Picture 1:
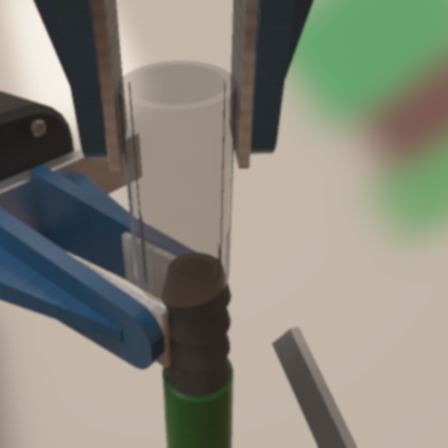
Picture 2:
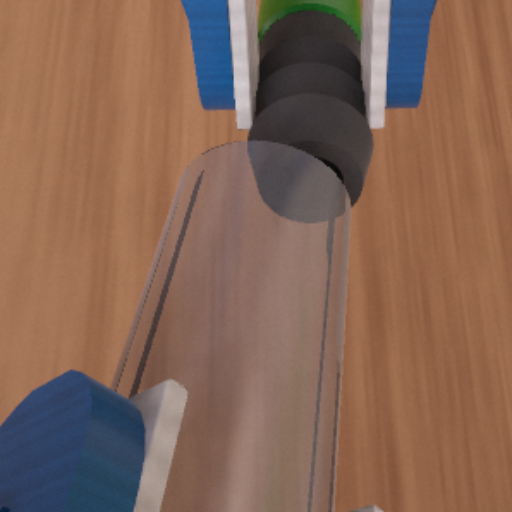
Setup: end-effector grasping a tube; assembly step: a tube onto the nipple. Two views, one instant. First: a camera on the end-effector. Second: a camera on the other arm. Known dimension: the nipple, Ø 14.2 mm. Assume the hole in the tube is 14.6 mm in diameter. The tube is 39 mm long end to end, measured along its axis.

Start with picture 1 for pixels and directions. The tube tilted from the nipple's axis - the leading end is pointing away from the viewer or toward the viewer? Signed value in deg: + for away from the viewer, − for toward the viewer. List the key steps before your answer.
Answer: Leading end at (182, 271)
30 mm back along its center line: (178, 134)
If it were straight, that would be at (177, 124)
The difference has a component of 8.5 px toward the viewer
At about 2.33 px/mm, that's 8.5 / 2.33 = 3.6 mm
Its rear end leans asin(3.6 / 30) = 7° that way, so its leading end points away from the viewer
So: 7
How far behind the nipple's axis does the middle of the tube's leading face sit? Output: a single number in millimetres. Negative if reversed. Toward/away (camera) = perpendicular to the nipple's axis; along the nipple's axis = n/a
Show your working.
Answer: Picture 1: leading end at (182, 271), nipple at (195, 268)
Picture 2: leading end at (264, 204), nipple at (310, 183)
Let g be the gap along the axis, d the offset away from picture 1's camera, and s the offset to the right in picture 1
s ≈ -2.6 mm
In picture 1 it looks -0.4 mm out along the axis: 0.79 g + 0.61 d + 0.01 s = -0.4
In picture 2 it looks 2.2 mm out along the axis: 0.63 g - 0.51 d + 0.58 s = 2.2
Solving: g = 2.6 mm, d = -4.0 mm
So: -4.0
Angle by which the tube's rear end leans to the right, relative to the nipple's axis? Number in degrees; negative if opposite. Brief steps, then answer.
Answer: Leading end at (182, 271)
30 mm back along its center line: (178, 134)
If it were straight, that would be at (177, 124)
The difference has a component of 1.0 px to the right
At about 6.16 px/mm, that's 1.0 / 6.16 = 0.2 mm
Its rear end leans asin(0.2 / 30) = 0° that way
So: 0
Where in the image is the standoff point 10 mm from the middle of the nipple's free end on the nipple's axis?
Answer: (194, 226)
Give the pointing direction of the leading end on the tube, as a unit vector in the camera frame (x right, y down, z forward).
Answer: [0.03, 0.86, 0.52]
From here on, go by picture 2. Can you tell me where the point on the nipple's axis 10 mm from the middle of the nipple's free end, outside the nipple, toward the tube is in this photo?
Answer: (310, 252)
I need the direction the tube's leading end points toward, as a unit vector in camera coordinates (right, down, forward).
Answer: [0.09, -0.60, 0.79]
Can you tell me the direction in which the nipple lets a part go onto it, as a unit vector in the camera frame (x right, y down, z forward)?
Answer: [0.01, -0.54, 0.84]
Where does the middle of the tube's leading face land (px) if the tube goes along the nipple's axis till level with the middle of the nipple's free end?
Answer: (265, 188)
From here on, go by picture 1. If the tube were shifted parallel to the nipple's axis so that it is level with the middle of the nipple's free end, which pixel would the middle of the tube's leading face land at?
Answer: (182, 282)
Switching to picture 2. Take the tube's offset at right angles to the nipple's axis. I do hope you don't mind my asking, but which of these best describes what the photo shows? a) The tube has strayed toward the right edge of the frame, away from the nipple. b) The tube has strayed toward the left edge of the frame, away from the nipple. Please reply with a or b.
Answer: b
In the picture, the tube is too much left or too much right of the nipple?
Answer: Too much left
